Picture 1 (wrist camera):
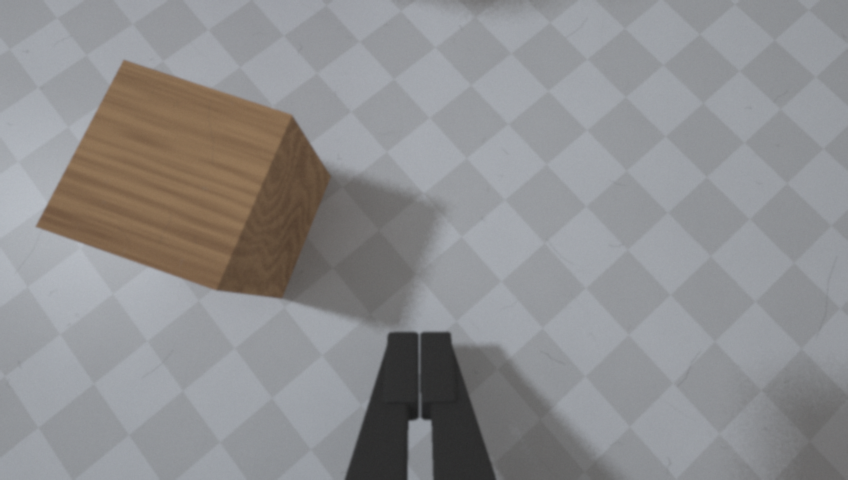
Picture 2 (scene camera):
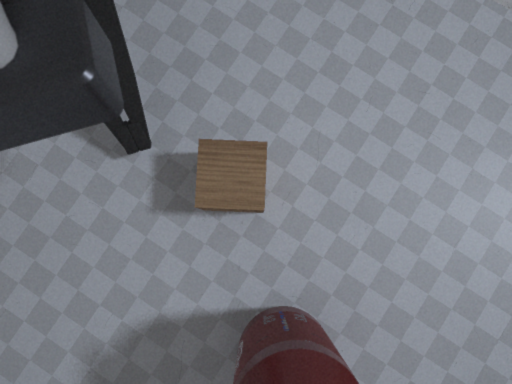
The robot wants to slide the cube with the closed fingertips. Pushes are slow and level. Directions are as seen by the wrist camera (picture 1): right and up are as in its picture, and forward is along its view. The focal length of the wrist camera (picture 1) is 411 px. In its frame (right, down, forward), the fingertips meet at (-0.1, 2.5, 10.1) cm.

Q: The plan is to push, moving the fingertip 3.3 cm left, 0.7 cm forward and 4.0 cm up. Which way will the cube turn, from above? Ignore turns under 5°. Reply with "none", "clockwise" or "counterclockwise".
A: counterclockwise

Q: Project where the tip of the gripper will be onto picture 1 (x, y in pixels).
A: (292, 184)

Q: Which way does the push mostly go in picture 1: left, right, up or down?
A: up

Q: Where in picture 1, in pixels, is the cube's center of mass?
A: (214, 196)

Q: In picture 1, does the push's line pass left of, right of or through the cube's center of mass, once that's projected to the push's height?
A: Right of it

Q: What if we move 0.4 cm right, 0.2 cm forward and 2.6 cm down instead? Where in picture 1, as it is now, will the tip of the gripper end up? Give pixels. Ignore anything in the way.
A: (436, 442)
